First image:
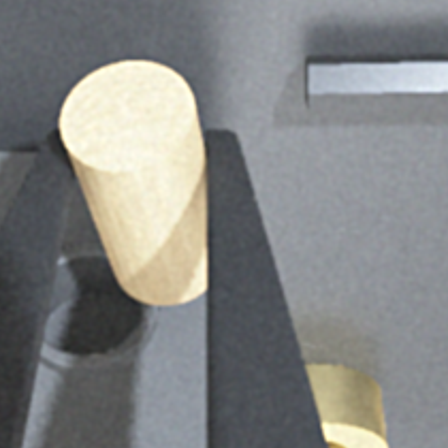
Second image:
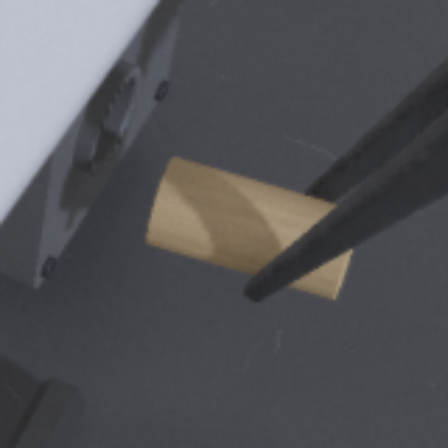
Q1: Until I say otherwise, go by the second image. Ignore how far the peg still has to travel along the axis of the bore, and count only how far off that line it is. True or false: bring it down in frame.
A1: False
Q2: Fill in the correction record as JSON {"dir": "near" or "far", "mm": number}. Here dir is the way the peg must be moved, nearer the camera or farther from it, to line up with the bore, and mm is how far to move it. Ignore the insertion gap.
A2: {"dir": "far", "mm": 10}
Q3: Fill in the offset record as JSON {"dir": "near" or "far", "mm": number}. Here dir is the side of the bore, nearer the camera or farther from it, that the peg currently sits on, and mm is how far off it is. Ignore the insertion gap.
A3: {"dir": "near", "mm": 10}
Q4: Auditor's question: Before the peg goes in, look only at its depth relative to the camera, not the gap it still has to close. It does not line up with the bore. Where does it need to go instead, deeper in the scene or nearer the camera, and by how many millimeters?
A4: Deeper in the scene, 10 mm
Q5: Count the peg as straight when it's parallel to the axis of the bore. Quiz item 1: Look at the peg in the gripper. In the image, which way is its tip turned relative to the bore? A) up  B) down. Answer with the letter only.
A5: B
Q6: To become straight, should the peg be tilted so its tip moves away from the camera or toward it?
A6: It should be tilted so its tip moves away from the camera.
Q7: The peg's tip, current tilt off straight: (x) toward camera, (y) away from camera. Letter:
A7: x
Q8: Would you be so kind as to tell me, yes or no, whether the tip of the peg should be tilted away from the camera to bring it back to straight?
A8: Yes
